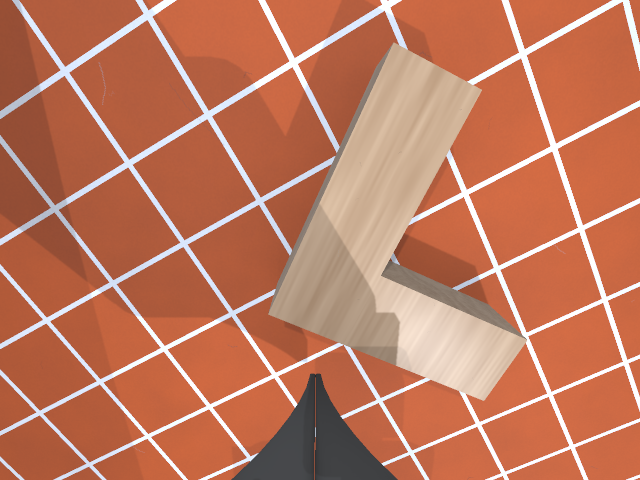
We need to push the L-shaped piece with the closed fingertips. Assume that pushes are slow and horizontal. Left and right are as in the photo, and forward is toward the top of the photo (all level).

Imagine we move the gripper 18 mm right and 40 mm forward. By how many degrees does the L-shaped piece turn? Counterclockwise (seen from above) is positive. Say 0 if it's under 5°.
0

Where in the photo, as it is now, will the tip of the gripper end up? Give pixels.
[360, 298]

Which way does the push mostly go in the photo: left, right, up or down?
up

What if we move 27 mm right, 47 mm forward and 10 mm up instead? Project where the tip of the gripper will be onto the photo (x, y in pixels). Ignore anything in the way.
[389, 294]

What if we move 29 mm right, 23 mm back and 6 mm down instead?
[377, 414]
